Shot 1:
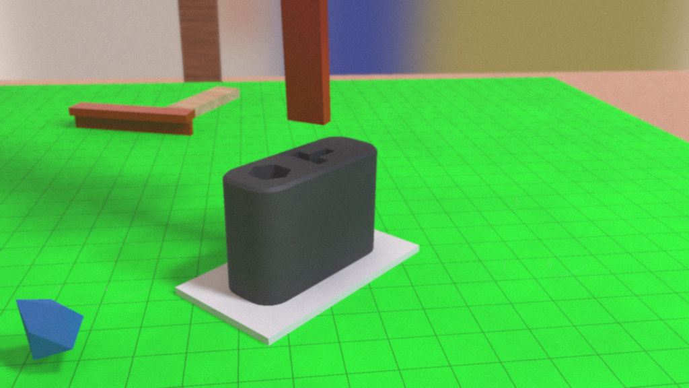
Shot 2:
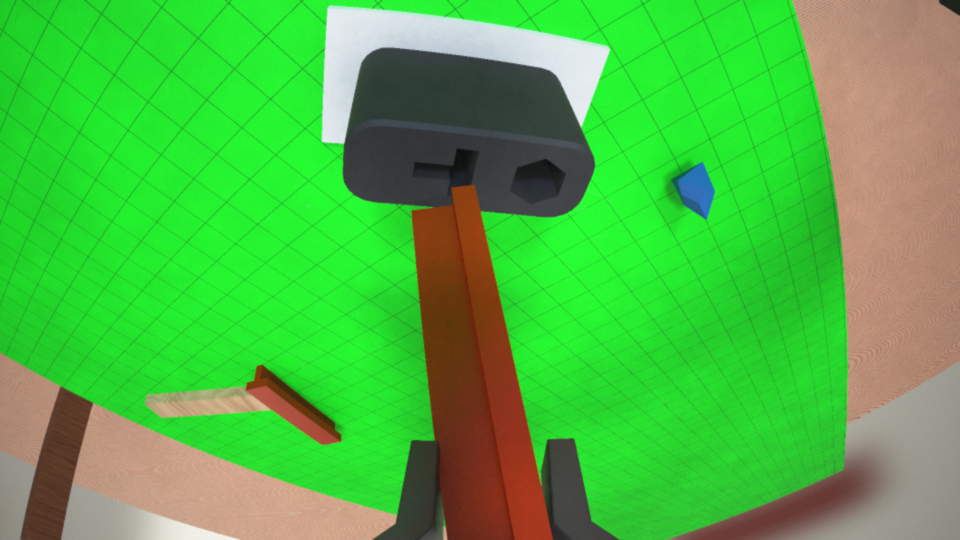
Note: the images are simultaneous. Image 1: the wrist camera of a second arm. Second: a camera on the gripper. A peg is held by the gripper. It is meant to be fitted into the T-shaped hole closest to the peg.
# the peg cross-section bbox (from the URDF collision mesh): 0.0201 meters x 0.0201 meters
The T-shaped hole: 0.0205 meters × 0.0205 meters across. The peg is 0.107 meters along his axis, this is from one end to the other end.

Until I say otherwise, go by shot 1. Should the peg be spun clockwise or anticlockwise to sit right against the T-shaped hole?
clockwise
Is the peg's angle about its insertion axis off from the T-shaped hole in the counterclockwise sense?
Yes.
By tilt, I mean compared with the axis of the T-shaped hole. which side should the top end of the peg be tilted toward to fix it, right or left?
right
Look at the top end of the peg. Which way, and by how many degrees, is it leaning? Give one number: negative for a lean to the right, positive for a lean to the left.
+2°
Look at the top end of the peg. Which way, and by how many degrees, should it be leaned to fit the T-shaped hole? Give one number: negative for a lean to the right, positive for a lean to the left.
-2°
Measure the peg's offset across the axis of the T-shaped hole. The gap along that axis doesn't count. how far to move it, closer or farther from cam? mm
closer, 1.5 mm
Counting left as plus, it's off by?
1.0 mm
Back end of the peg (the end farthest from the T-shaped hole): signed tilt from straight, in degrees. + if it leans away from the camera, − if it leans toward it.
-3°
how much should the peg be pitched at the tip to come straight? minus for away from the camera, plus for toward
+3°
